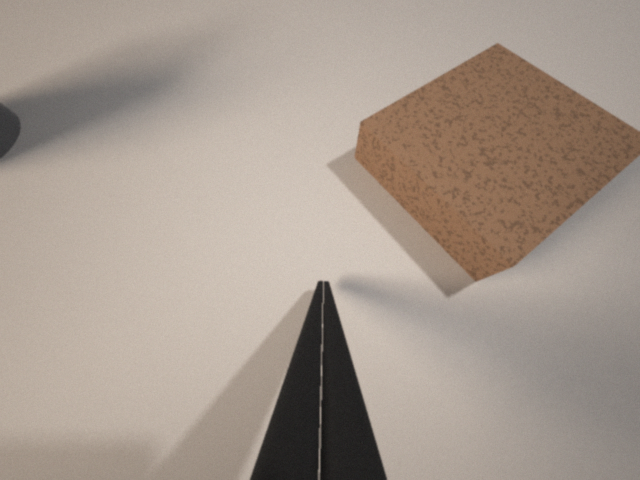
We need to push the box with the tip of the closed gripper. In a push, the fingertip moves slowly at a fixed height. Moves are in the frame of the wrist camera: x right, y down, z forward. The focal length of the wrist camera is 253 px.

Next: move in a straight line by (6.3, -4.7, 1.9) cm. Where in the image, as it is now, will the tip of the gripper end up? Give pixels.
(446, 185)

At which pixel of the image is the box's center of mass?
(487, 150)

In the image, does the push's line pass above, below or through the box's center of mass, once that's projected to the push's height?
Through it

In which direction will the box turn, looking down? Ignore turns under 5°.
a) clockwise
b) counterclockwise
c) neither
c
